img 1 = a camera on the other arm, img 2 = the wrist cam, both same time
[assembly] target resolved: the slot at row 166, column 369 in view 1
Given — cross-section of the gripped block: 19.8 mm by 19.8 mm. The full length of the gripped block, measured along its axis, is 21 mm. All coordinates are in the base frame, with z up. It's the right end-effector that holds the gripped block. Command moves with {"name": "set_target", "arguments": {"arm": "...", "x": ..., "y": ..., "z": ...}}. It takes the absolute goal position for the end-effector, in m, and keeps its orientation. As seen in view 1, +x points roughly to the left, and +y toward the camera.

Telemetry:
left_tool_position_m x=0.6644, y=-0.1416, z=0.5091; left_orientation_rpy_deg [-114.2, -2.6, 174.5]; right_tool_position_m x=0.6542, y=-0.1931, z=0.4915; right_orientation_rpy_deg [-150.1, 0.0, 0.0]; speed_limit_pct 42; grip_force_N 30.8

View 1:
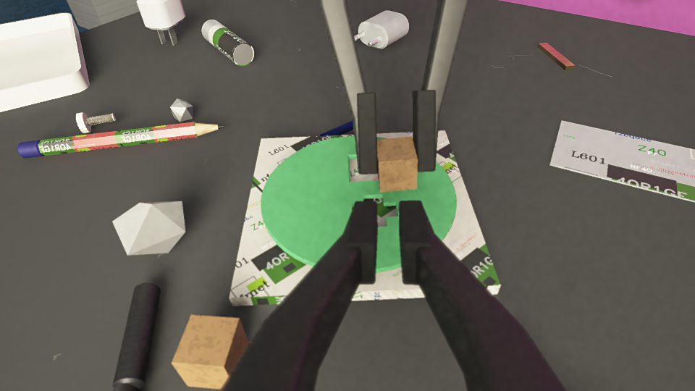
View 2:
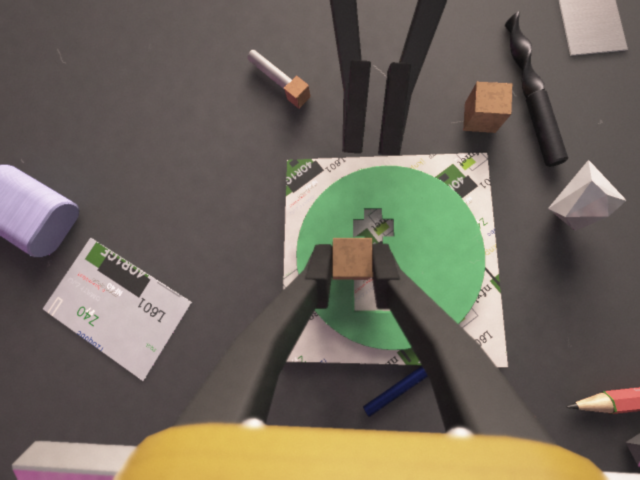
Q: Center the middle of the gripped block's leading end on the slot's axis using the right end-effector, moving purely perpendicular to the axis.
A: {"name": "set_target", "arguments": {"arm": "right", "x": 0.6680, "y": -0.2084, "z": 0.4915}}
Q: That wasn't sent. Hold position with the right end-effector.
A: {"name": "set_target", "arguments": {"arm": "right", "x": 0.6542, "y": -0.1931, "z": 0.4915}}
